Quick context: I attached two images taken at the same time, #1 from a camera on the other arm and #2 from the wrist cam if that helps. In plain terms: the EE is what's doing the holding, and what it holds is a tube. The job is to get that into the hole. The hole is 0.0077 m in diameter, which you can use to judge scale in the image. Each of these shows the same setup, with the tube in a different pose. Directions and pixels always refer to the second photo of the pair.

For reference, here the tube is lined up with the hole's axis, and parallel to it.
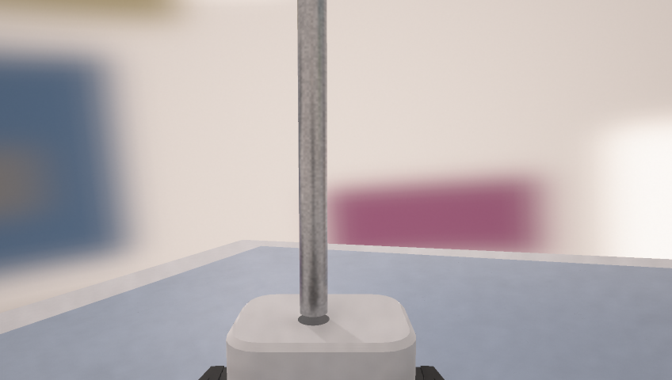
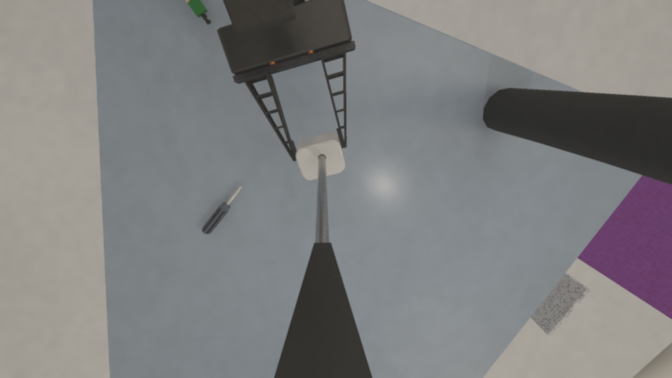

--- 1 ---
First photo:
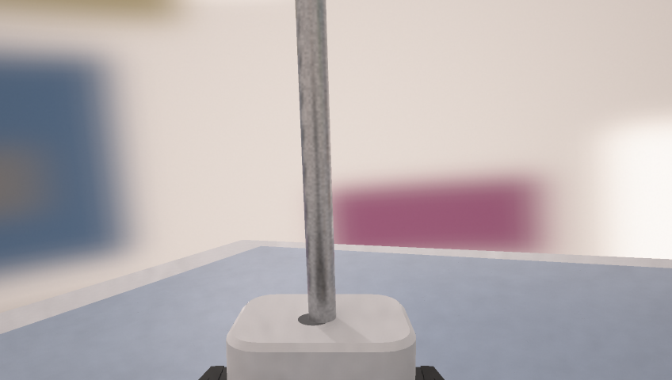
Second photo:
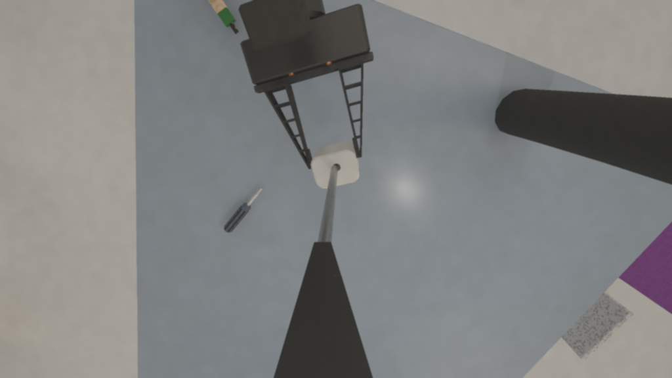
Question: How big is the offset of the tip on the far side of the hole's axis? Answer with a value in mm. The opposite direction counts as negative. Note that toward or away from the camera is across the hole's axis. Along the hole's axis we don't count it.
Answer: 1.3
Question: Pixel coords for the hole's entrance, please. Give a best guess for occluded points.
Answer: (336, 167)
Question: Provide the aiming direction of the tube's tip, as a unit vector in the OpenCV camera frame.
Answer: [0.03, -0.35, 0.93]

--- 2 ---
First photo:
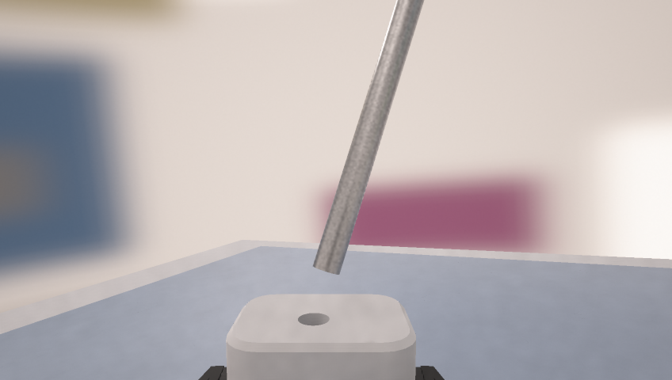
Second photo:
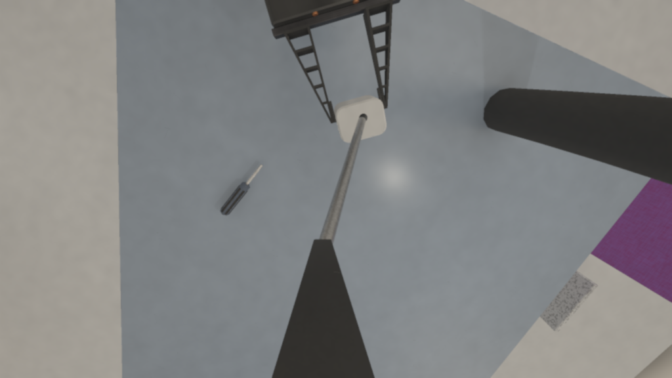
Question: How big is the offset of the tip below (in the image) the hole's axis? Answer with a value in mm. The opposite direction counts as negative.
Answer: 0.4
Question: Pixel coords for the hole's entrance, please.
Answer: (363, 117)
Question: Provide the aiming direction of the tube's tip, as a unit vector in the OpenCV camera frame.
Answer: [0.20, -0.61, 0.77]

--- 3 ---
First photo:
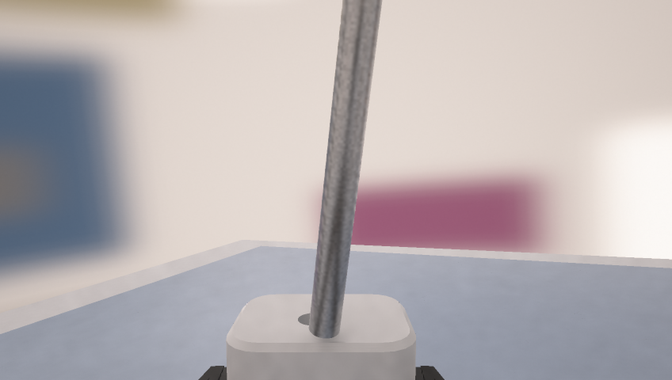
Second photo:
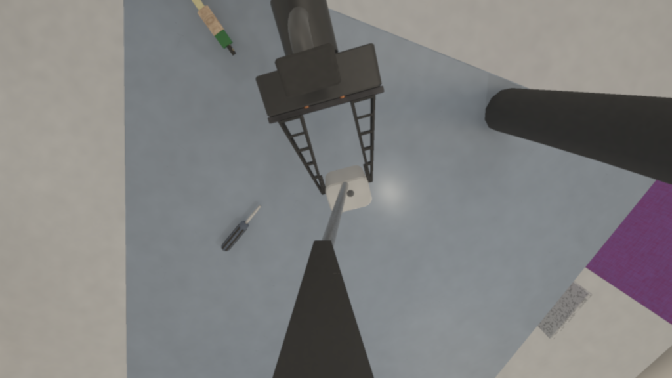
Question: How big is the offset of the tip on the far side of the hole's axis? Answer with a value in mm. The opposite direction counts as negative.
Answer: -11.2
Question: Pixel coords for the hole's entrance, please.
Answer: (350, 193)
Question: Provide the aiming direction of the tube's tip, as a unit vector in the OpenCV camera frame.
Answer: [0.11, -0.25, 0.96]
